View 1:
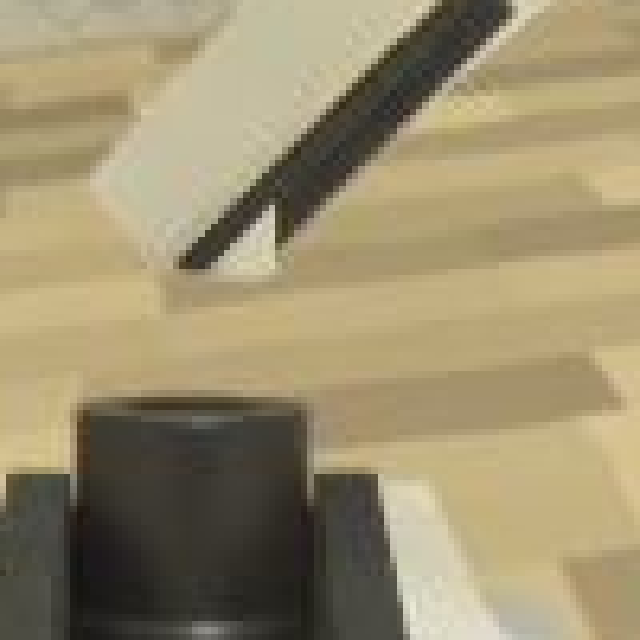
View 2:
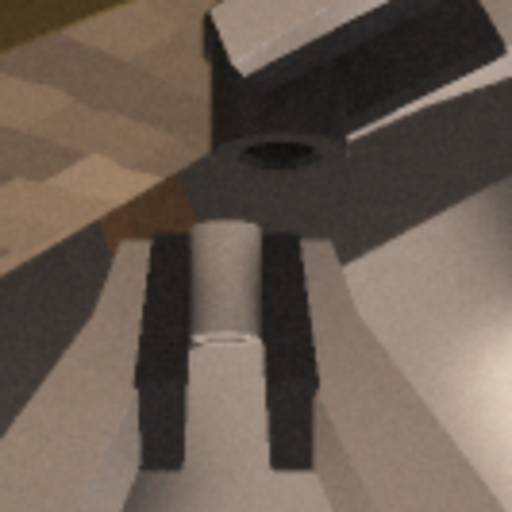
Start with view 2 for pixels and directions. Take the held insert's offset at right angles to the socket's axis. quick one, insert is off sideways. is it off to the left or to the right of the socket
to the left
